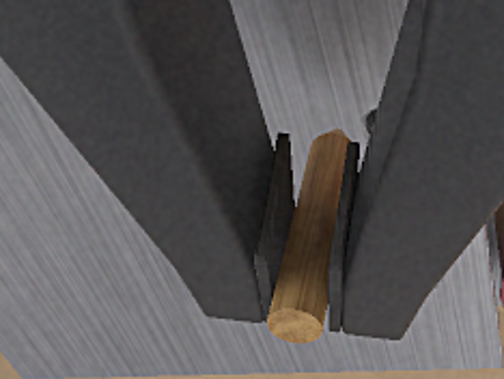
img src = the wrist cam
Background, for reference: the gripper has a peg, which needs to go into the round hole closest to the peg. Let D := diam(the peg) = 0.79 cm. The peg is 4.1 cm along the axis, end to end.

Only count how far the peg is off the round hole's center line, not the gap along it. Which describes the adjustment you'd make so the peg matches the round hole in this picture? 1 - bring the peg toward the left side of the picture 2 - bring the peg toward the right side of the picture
2
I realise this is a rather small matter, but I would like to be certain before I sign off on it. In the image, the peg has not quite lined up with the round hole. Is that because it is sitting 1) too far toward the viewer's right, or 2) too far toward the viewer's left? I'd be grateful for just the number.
2
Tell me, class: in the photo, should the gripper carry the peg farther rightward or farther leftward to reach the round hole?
It should carry it farther rightward.
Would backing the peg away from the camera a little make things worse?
No
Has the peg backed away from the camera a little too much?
No
